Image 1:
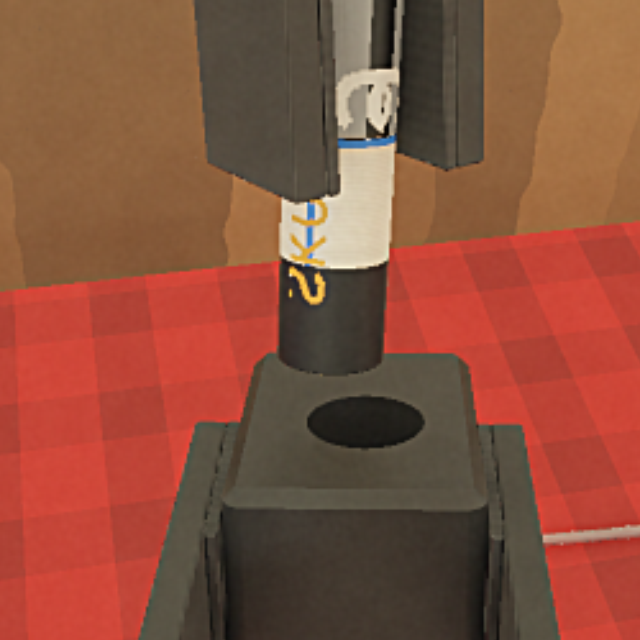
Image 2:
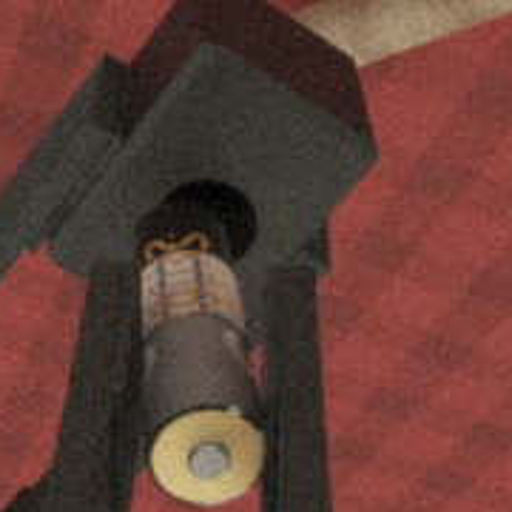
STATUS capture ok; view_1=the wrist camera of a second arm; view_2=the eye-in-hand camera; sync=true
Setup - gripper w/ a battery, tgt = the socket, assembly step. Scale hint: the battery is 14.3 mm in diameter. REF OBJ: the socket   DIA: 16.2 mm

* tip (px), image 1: (329, 358)
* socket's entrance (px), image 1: (365, 421)
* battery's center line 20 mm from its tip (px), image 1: (336, 213)
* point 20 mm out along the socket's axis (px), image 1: (365, 284)
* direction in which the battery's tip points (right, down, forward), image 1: [-0.05, 0.96, 0.28]
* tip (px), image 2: (178, 243)
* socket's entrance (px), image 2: (205, 225)
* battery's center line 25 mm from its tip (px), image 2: (191, 337)
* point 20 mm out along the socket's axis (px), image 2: (206, 297)
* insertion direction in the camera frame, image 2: [0.00, -0.43, 0.90]
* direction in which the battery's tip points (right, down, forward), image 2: [-0.08, -0.41, 0.91]
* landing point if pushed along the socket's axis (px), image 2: (179, 211)
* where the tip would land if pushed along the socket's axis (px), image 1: (330, 421)

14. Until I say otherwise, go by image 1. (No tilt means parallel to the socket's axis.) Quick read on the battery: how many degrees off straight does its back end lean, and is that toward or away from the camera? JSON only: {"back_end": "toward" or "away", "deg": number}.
{"back_end": "away", "deg": 3.7}

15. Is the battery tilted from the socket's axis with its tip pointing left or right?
left

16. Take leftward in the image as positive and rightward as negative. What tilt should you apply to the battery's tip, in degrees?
-3.0°
